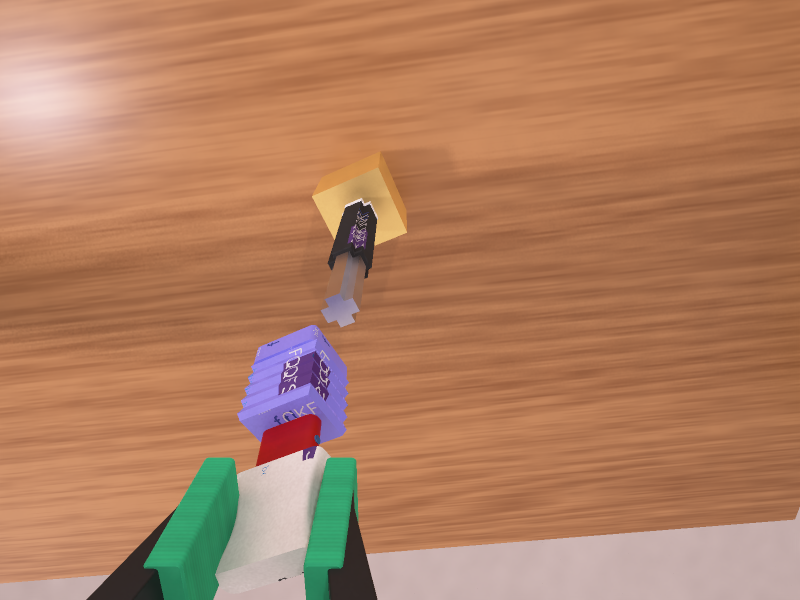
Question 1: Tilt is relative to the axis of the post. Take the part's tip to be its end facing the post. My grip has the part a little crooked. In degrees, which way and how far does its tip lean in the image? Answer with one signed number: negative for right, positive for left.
4°

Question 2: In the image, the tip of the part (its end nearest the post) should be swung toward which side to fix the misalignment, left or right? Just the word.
right

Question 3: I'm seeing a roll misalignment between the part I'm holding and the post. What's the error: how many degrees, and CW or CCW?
2° CCW

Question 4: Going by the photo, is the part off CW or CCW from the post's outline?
It's off 2° CCW.

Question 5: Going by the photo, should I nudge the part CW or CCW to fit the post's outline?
Nudge it 2° CW.

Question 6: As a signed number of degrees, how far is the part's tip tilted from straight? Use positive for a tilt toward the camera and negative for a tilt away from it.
+5°

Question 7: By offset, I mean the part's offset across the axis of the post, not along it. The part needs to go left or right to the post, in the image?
Right

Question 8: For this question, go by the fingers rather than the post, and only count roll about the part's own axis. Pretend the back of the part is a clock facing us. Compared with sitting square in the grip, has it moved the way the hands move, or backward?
It has moved backward, 25°.

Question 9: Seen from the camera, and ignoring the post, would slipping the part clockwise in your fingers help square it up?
Yes

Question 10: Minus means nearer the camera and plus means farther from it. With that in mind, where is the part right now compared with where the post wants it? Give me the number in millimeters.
+7.2 mm
